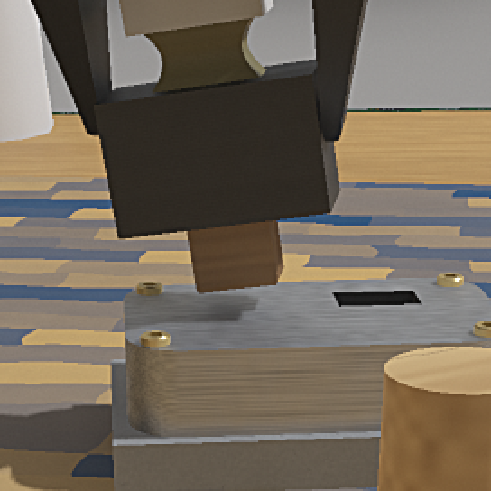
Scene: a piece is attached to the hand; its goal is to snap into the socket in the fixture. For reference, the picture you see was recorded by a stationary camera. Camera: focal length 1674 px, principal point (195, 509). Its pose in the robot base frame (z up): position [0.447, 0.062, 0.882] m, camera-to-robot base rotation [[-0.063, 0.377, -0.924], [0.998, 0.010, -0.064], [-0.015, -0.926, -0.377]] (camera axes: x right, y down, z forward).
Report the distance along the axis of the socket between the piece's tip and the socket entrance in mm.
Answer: 4.2 mm
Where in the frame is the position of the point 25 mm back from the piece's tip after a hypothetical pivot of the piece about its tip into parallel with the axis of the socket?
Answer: (240, 156)
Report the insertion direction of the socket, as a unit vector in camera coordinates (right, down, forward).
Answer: [0.01, 0.93, 0.38]
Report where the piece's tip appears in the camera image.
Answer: (241, 282)
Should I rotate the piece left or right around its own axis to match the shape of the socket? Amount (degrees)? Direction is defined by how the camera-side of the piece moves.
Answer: 13° right
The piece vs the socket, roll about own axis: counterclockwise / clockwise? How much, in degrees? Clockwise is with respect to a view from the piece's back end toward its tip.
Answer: 13° clockwise
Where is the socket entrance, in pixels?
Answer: (376, 298)
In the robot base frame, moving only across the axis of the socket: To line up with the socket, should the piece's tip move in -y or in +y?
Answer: +y
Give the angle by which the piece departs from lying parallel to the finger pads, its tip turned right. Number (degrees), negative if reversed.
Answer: +8
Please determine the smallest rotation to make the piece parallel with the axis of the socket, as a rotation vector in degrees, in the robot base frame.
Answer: [-8, 0, 0]
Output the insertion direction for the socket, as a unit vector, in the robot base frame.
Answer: [0.00, 0.00, -1.00]
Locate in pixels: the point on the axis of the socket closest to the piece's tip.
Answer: (377, 277)
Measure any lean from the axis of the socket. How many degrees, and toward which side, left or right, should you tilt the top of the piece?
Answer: 8 degrees, right
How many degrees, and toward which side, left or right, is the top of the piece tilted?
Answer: 8 degrees, left
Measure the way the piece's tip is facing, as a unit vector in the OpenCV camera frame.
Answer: [0.16, 0.92, 0.37]
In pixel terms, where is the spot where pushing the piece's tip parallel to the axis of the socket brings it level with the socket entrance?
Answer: (241, 303)
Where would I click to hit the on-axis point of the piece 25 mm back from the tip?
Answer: (221, 157)
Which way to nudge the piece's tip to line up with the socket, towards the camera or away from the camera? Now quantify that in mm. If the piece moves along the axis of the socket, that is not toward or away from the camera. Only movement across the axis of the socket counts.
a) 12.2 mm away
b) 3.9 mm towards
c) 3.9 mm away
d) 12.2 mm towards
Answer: c
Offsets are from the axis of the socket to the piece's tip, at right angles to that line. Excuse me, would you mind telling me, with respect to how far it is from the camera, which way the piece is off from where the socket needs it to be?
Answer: Too near the camera
